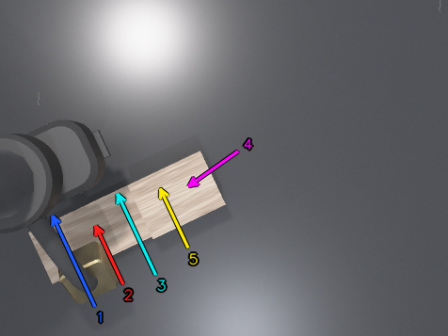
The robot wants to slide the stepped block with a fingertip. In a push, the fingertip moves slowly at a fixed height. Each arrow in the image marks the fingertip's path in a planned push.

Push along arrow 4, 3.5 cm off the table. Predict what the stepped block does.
It slides along with almost no turn.
